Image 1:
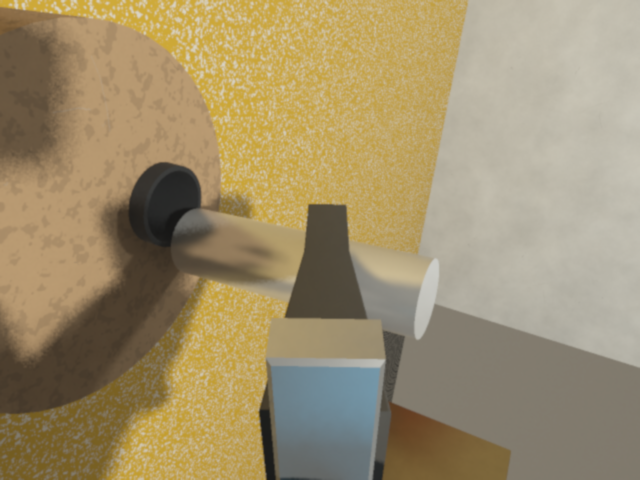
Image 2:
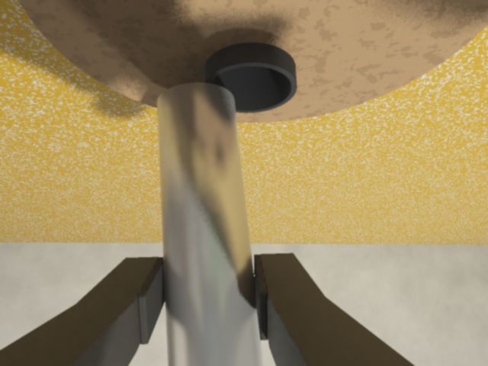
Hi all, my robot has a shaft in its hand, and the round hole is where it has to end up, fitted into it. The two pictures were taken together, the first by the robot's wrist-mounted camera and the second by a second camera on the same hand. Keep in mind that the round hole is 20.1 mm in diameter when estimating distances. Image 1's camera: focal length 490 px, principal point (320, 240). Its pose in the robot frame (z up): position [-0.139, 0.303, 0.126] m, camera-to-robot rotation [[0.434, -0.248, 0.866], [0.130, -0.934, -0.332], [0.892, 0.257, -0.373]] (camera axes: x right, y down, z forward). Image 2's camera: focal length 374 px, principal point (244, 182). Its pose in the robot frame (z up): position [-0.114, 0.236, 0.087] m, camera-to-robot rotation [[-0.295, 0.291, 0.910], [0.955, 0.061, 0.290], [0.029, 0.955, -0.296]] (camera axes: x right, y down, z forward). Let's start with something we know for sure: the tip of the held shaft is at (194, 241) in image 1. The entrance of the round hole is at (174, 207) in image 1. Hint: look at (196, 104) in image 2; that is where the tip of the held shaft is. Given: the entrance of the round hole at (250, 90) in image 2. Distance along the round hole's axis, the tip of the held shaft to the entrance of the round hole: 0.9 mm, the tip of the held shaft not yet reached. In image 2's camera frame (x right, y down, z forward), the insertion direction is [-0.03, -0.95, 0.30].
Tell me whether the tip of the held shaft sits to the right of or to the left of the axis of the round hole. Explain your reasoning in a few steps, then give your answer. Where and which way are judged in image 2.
Tip at (196, 104), round hole at (250, 90)
Gap along the axis ≈ 0.9 mm
Pushed straight in, it lands at (196, 100)
Its miss has a component of 54.1 px to the left
Scale that way ≈ 4.05 px/mm
Offset = 54.1 / 4.05 = 13.4 mm
Final answer: left

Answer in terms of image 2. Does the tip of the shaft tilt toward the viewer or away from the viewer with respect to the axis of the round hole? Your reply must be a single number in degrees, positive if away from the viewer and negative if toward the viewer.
0

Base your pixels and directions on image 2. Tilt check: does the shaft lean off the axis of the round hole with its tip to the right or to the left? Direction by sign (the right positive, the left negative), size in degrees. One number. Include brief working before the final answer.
Tip at (196, 104)
50 mm back along its center line: (212, 312)
If it were straight, that would be at (194, 314)
The difference has a component of 18.2 px to the right
At about 4.73 px/mm, that's 18.2 / 4.73 = 3.8 mm
Its back end leans asin(3.8 / 50) = 4° that way, so its tip points to the left
Final answer: -4

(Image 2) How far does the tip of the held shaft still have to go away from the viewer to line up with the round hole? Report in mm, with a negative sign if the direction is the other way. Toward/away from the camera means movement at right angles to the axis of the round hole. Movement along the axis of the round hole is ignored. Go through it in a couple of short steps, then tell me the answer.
Image 2: tip at (196, 104), round hole at (250, 90)
Image 1: tip at (194, 241), round hole at (174, 207)
Let g be the gap along the axis, d the offset away from image 2's camera, and s the offset to the right in image 2
s ≈ -13.4 mm
In image 2 it looks 2.6 mm out along the axis: 0.86 g + 0.51 d + 0.04 s = 2.6
In image 1 it looks 7.9 mm across the axis (down is positive): -0.6 d - 0.8 s = 7.9
Solving: g = 0.9 mm, d = 4.7 mm
Final answer: -4.7
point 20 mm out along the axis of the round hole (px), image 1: (235, 225)
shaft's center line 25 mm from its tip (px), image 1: (266, 259)
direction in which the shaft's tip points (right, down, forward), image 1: [-0.89, -0.19, 0.42]
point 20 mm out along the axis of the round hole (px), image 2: (253, 168)
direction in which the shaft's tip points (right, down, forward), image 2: [-0.11, -0.95, 0.30]
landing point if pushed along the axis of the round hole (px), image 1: (192, 240)

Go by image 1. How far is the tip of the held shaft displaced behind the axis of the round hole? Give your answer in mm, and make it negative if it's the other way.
+12.1

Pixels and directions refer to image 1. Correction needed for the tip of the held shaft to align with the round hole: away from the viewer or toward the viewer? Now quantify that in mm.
12.1 mm toward

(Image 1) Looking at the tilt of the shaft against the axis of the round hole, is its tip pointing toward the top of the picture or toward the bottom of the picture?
down

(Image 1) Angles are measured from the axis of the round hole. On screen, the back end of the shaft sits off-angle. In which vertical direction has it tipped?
Up
